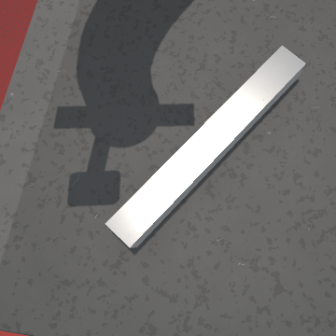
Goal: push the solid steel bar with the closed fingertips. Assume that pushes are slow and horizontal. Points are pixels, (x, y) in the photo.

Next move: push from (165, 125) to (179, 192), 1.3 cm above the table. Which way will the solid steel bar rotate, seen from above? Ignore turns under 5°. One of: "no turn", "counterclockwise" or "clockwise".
counterclockwise
